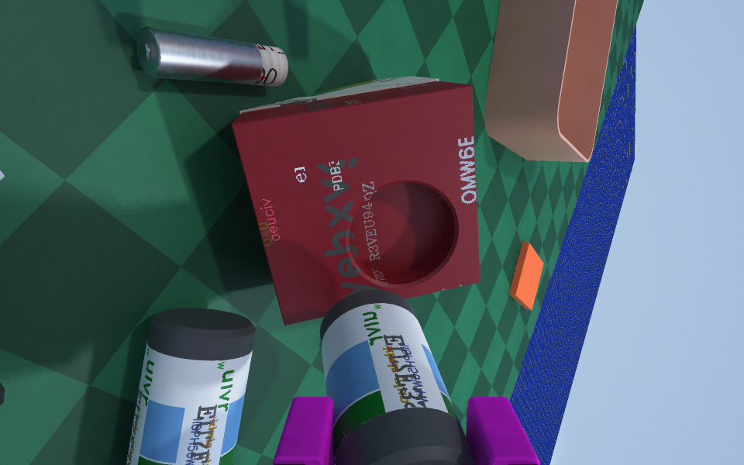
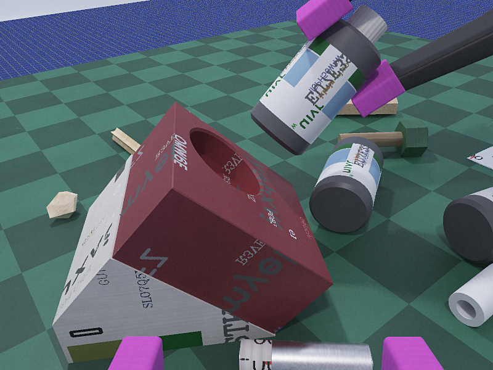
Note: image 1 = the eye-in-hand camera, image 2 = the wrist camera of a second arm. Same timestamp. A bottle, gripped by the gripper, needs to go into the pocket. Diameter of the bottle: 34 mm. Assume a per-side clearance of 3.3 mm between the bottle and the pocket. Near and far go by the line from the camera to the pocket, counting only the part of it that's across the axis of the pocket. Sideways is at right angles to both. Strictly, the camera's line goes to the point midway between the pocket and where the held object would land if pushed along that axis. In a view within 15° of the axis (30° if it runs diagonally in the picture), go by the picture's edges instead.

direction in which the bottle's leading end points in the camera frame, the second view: [-0.63, 0.75, 0.21]
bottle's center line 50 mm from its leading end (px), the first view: (401,457)
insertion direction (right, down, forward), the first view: [-0.18, -0.37, 0.91]
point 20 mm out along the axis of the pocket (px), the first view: (418,259)
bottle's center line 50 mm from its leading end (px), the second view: (340,56)
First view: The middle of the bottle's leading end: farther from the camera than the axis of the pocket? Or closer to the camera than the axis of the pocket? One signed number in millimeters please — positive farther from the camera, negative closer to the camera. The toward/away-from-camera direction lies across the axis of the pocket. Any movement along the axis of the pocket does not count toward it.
17.7
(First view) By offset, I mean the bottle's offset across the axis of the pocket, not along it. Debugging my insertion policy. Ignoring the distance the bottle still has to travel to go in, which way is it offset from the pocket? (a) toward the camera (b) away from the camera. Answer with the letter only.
b
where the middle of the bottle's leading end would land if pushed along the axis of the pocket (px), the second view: (253,158)
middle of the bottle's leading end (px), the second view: (273,136)
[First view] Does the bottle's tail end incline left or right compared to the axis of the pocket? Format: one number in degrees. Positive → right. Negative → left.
-3.1
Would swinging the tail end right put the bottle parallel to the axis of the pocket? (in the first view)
yes
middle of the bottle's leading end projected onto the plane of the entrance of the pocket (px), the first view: (360,302)
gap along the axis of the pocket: 16.0 mm
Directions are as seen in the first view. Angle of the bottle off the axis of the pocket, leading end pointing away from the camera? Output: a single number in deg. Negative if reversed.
-7.8
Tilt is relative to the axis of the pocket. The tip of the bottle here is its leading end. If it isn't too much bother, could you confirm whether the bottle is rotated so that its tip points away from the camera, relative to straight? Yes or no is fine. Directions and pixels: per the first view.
No
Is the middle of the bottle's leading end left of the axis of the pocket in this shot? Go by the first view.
yes
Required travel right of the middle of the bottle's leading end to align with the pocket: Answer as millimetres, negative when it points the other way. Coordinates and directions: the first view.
25.1
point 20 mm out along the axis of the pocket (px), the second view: (256,128)
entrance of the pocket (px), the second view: (227,160)
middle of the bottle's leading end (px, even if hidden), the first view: (367,325)
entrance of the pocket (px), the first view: (403,236)
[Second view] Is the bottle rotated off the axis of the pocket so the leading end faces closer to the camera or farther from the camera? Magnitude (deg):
closer, 8.0 degrees
